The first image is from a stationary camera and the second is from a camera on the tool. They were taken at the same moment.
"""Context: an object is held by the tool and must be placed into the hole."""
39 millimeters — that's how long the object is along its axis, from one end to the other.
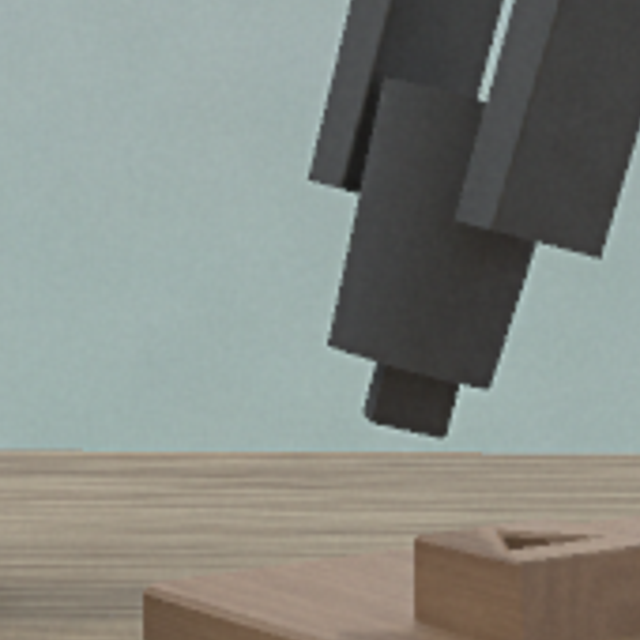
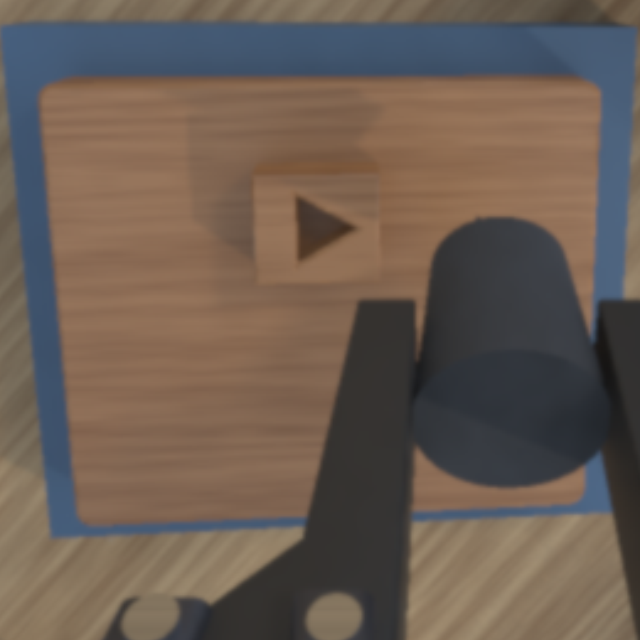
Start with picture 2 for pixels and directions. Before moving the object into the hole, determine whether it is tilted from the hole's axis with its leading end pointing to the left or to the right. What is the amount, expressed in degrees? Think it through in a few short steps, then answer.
Leading end at (496, 244)
30 mm back along its center line: (507, 371)
If it were straight, that would be at (529, 314)
The difference has a component of 27.2 px to the left
At about 7.8 px/mm, that's 27.2 / 7.8 = 3.5 mm
Its back end leans asin(3.5 / 30) = 7° that way, so its leading end points to the right
Answer: 7 deg right
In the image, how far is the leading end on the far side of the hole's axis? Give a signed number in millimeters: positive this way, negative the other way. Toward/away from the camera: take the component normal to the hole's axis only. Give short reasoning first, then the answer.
Picture 2: leading end at (496, 244), hole at (316, 230)
Picture 1: leading end at (392, 426), hole at (535, 538)
Let g be the gap along the axis, d the offset away from picture 2's camera, and s the offset to the right in picture 2
s ≈ 28.5 mm
In picture 2 it looks -3.0 mm out along the axis: 0.28 g + 0.91 d - 0.32 s = -3.0
In picture 1 it looks 13.2 mm out along the axis: 0.98 g + 0.12 d + 0.13 s = 13.2
Solving: g = 9.2 mm, d = 3.9 mm
Answer: 3.9
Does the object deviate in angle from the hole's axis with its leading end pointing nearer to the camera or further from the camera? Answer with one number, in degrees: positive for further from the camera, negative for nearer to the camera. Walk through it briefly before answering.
Leading end at (496, 244)
30 mm back along its center line: (507, 371)
If it were straight, that would be at (529, 314)
The difference has a component of 58.0 px further from the camera
At about 7.28 px/mm, that's 58.0 / 7.28 = 8.0 mm
Its back end leans asin(8.0 / 30) = 15° that way, so its leading end points nearer to the camera
Answer: -15
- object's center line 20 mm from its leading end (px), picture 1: (436, 260)
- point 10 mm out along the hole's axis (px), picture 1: (534, 448)
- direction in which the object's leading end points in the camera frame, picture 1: [-0.26, 0.96, -0.06]
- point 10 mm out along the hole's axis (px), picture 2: (312, 248)
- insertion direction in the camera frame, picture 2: [-0.09, -0.22, 0.97]
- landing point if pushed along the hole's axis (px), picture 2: (489, 228)
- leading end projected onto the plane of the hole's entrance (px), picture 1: (394, 504)
